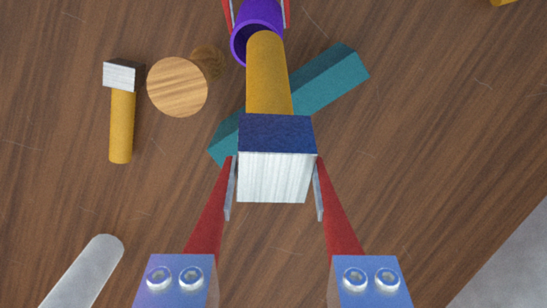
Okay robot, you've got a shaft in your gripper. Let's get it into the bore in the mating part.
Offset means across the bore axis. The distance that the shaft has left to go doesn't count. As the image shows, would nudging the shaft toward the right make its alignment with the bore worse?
Yes

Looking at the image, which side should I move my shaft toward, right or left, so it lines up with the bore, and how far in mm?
Left, 5.6 mm

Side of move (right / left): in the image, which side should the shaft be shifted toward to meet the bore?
Left

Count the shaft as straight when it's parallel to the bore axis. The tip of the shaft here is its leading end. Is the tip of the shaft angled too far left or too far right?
Too far left

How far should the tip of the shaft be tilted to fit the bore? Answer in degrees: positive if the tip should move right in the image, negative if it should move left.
+6°

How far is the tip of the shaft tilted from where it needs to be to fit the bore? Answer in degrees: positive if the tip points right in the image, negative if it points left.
-6°

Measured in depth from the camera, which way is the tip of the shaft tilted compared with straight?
Toward the camera
